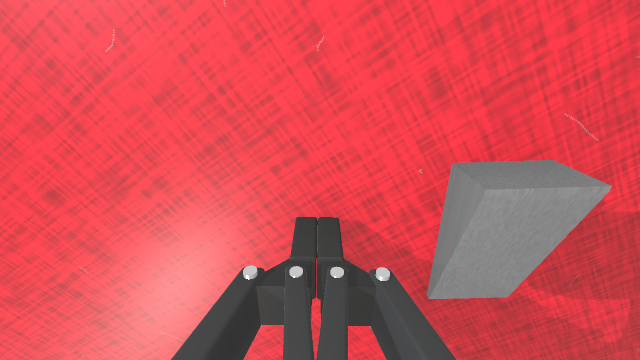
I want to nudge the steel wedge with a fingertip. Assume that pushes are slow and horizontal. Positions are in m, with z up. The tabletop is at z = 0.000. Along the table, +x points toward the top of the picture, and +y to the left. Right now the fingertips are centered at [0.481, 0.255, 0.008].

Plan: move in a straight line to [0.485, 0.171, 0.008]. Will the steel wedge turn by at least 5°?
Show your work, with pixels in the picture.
The push goes from [317, 235] to [500, 228].
In the picture, it goes mostly right.
The center of mass is at [497, 229].
The push's line passes through the center of mass.
Pushing right, through the center of mass, slides it with almost no turn.
Answer: No.

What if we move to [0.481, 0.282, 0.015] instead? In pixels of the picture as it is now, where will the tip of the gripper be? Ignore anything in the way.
[256, 245]
